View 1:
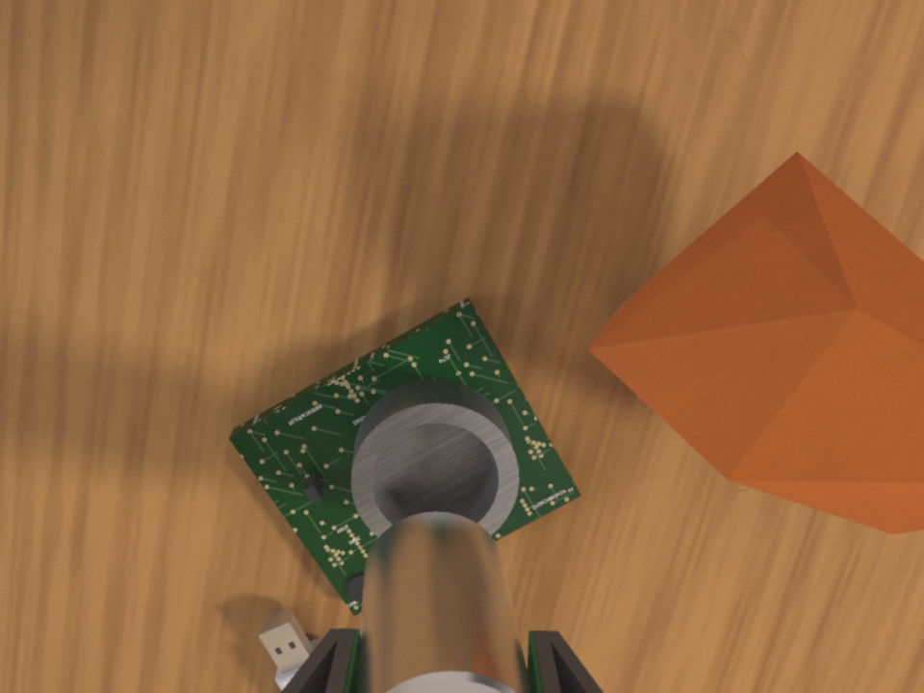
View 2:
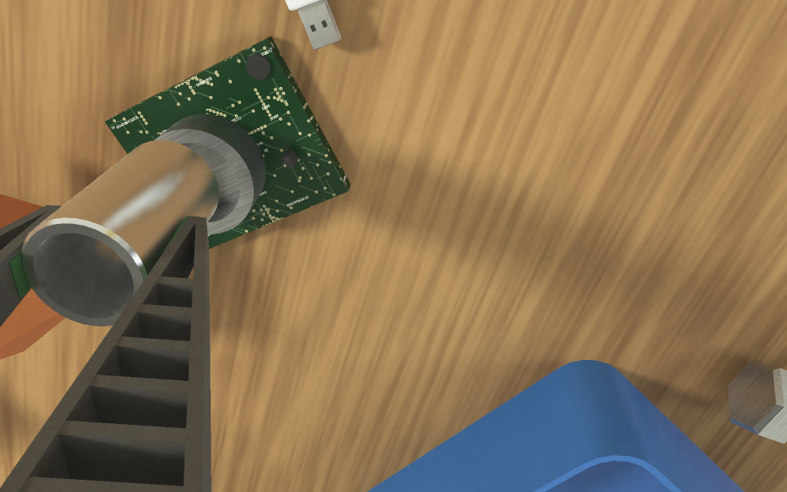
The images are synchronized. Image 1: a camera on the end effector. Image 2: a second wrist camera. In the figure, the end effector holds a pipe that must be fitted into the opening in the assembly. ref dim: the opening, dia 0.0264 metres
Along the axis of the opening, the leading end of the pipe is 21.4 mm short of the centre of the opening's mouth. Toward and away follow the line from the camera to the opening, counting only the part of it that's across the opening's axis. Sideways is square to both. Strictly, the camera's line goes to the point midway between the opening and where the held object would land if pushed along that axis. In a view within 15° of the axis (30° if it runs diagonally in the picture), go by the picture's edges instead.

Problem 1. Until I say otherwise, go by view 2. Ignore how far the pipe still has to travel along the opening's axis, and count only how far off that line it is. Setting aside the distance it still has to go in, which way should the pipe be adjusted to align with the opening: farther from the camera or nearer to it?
Farther
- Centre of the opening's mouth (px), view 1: (435, 482)
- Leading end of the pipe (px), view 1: (434, 574)
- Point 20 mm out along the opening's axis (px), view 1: (440, 529)
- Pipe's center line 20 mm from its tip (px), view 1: (439, 640)
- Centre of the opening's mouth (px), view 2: (197, 184)
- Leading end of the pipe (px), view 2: (170, 186)
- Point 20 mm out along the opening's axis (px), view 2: (172, 213)
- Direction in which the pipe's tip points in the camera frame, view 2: [0.07, -0.49, 0.87]
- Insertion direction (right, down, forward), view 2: [0.07, -0.49, 0.87]
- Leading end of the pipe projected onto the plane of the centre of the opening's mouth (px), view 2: (198, 158)
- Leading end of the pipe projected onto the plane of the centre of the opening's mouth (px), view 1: (430, 519)
